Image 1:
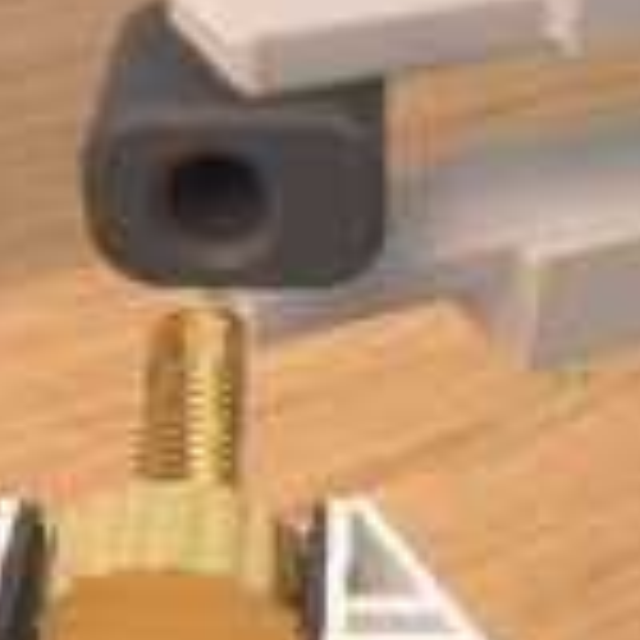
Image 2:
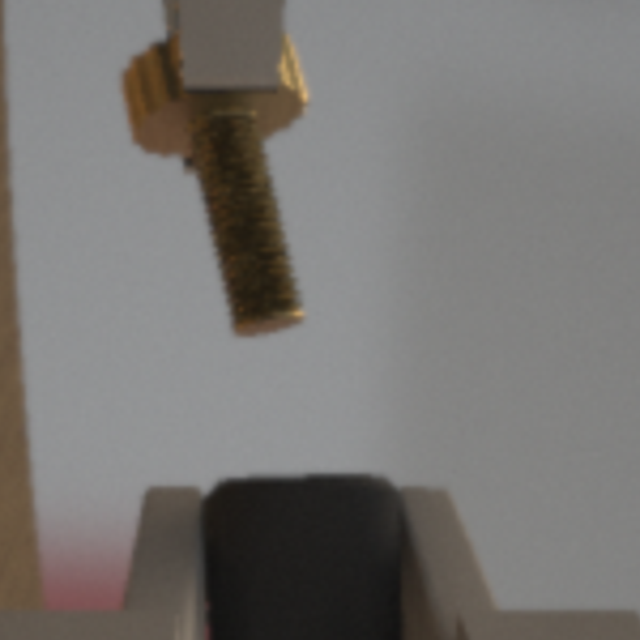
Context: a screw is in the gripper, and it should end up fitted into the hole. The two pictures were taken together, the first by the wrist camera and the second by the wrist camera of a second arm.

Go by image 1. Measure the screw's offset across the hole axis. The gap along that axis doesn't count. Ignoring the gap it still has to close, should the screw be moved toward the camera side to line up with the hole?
Yes
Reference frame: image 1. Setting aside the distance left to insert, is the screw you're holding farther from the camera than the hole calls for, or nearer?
Farther
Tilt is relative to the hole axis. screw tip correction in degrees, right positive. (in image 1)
3
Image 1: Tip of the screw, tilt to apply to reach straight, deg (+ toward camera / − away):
-11°
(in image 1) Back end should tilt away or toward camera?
toward
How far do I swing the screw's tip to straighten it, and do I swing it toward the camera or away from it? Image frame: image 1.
11°, away from the camera
